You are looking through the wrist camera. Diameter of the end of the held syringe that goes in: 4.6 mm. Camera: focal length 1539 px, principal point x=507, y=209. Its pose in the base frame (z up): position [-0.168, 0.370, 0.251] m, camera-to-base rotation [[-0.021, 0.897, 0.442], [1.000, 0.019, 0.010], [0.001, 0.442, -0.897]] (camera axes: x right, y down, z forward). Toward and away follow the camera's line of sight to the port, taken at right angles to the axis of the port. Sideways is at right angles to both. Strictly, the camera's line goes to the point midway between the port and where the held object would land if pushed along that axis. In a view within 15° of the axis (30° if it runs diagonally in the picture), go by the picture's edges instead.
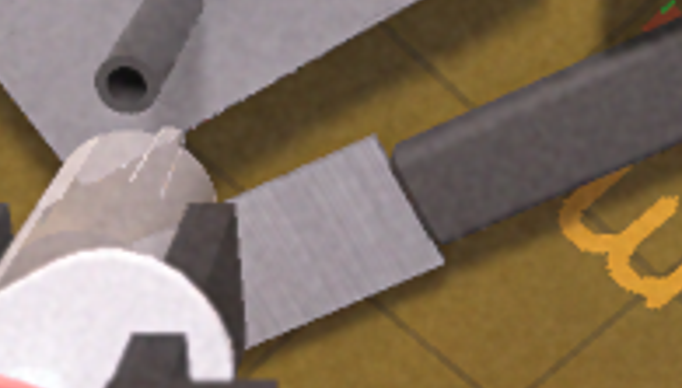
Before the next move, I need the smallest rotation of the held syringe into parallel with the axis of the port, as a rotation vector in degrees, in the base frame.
[0, 1, 0]
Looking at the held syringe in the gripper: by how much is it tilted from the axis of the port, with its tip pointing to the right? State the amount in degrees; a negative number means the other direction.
1
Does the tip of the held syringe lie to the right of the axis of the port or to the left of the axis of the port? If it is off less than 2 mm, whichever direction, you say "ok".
Right
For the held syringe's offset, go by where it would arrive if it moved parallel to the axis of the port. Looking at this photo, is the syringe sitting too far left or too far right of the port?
It's sitting too far right.
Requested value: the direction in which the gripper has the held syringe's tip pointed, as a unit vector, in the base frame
[0.02, 0.00, -1.00]
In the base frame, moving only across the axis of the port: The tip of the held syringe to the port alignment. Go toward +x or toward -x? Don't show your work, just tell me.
-x
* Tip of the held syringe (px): x=170, y=139
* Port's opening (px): x=126, y=85
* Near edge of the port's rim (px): x=135, y=69
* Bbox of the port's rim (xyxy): [106, 66, 146, 103]
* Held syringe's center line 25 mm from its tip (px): x=128, y=221
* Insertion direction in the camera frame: [0.00, -0.44, 0.90]
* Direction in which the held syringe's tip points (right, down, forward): [0.00, -0.43, 0.90]
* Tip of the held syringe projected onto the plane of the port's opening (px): x=193, y=94
